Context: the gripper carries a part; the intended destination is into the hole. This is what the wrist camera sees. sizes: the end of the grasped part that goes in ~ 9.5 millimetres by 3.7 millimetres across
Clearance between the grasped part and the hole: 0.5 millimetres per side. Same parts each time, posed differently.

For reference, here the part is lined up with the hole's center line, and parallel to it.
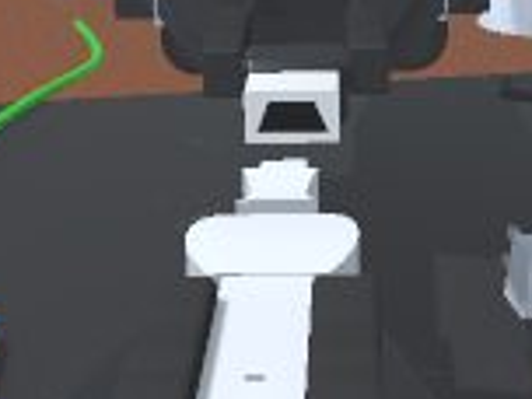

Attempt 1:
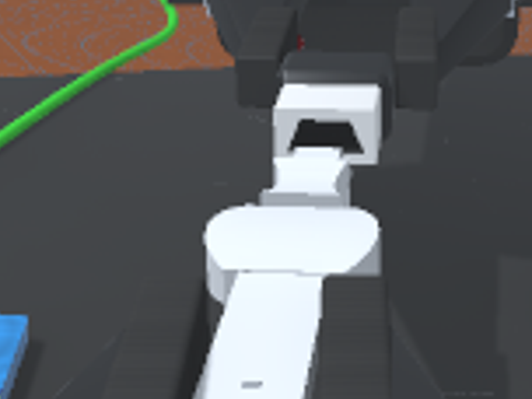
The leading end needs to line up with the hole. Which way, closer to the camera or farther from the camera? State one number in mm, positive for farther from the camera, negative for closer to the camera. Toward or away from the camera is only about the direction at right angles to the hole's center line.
0
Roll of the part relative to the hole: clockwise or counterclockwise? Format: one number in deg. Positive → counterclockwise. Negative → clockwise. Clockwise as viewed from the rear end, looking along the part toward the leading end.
0
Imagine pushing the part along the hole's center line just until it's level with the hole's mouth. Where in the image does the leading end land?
(325, 136)

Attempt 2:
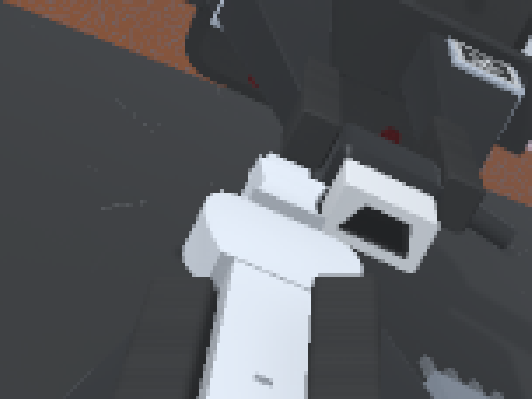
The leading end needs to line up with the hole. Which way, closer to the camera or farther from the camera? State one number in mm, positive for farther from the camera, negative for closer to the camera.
9
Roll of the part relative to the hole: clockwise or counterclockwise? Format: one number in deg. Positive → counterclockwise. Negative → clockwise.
1
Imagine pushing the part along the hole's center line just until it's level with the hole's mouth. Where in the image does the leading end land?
(284, 170)

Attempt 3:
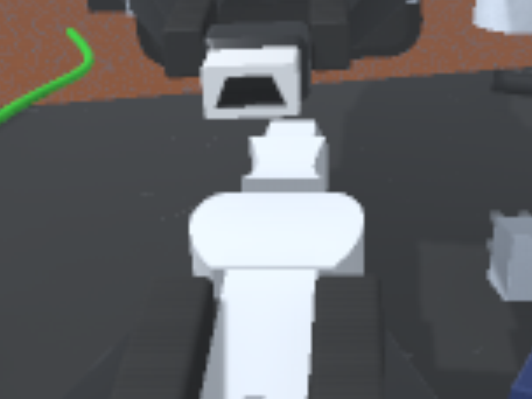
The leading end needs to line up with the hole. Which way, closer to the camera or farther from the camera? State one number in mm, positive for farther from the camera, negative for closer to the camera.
4
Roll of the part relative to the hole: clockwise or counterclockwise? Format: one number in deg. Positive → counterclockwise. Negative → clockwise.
-2
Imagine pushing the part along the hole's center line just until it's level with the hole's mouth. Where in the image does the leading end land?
(300, 79)

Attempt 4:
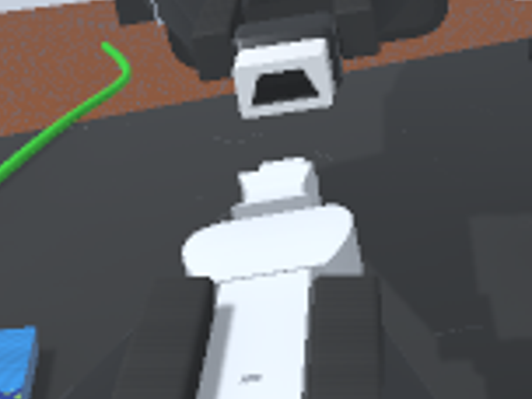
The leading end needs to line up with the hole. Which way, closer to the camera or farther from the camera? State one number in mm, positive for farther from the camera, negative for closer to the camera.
-4
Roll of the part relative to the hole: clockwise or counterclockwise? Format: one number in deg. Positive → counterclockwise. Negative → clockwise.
1
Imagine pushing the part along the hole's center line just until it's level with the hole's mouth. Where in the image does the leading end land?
(293, 109)

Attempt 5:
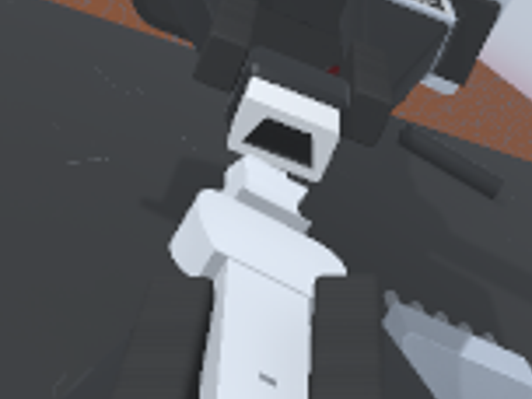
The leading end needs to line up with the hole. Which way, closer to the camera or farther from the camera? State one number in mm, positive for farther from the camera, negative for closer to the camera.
-1
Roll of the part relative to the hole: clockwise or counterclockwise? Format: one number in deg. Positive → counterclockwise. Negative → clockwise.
-8
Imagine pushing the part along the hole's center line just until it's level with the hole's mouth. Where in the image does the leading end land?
(267, 143)

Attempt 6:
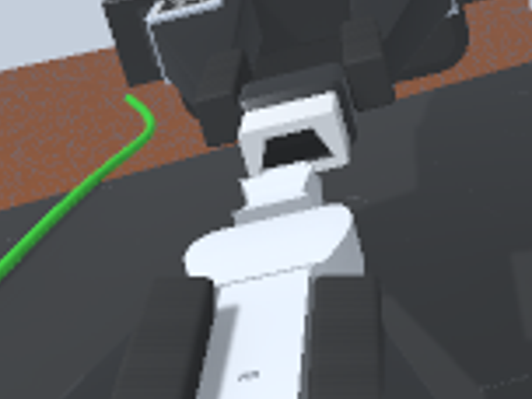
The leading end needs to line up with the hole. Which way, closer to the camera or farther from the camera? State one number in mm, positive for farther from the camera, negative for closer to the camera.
0
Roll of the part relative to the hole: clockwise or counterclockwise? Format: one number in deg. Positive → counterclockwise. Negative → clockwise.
0
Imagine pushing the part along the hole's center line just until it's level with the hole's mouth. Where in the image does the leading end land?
(292, 148)

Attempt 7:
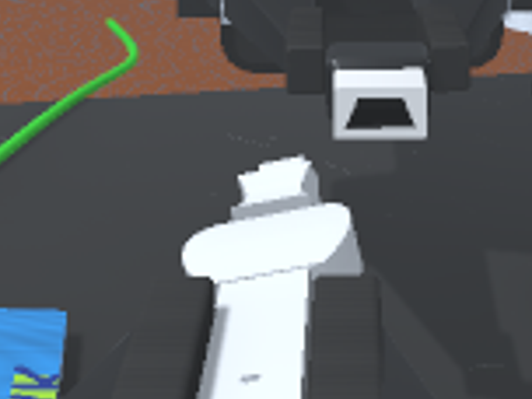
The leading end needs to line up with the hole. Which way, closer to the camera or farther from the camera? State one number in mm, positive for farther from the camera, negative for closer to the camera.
0
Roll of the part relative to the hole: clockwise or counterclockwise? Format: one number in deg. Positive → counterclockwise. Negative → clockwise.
11
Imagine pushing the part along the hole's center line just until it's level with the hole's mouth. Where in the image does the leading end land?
(292, 110)
